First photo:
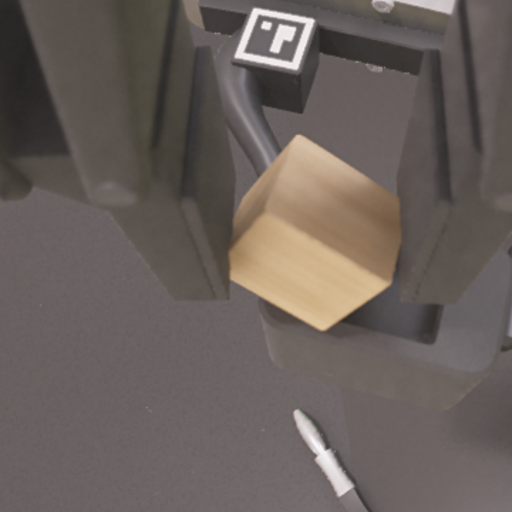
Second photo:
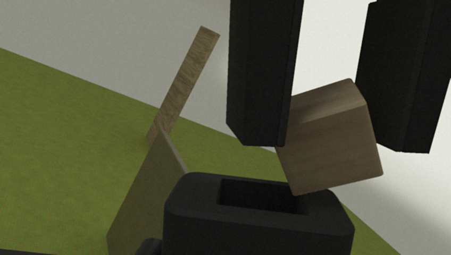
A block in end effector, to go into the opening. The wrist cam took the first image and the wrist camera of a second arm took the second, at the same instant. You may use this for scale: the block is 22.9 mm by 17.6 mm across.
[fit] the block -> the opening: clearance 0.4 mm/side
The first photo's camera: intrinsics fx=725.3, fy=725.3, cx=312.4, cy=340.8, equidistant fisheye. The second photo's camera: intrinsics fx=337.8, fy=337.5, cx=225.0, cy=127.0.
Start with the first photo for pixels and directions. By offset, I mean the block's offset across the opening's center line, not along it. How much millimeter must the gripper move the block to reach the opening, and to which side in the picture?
19 mm to the right
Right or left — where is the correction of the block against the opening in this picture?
Right
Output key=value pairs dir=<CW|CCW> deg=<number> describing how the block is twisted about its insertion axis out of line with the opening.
dir=CW deg=4.6
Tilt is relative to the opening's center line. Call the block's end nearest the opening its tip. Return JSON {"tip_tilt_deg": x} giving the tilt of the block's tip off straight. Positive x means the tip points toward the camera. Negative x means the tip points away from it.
{"tip_tilt_deg": 10.4}
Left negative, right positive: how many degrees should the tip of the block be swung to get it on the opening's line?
28.3°
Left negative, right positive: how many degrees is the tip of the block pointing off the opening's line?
-28.3°
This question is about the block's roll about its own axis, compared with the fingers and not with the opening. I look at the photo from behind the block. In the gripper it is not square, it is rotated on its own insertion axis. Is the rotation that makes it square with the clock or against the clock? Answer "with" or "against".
against
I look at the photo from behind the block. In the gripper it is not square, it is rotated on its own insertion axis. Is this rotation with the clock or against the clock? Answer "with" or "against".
with
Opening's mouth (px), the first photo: [385, 285]
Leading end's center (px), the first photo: [283, 262]
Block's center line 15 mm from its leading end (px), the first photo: [326, 223]
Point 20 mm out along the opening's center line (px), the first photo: [396, 244]
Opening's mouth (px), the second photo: [261, 195]
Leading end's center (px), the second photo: [332, 167]
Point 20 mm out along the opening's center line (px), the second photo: [270, 123]
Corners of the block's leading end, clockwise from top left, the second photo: [290, 160], [367, 140], [385, 176], [293, 197]
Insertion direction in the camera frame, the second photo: [-0.09, 0.97, 0.22]
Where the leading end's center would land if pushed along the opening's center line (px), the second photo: [326, 197]
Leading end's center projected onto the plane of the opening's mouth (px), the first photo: [285, 279]
